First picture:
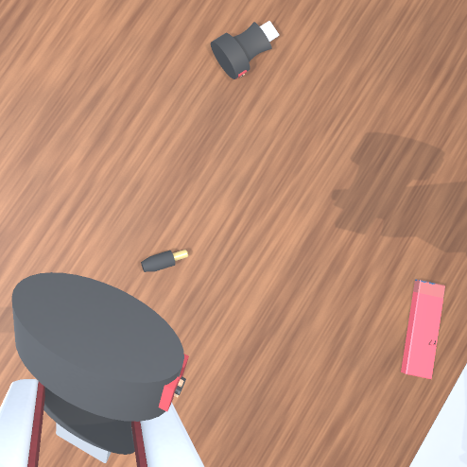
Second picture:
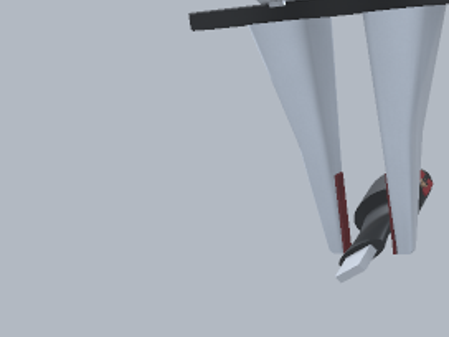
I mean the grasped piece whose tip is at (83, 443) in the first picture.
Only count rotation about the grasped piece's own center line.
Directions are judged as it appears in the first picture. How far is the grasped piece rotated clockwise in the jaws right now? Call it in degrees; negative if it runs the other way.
31
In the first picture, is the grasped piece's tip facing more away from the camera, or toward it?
away
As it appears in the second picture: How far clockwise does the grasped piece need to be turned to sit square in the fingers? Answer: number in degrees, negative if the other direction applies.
31
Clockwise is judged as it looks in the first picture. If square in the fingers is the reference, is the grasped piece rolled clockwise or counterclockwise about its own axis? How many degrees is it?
clockwise, 31 deg
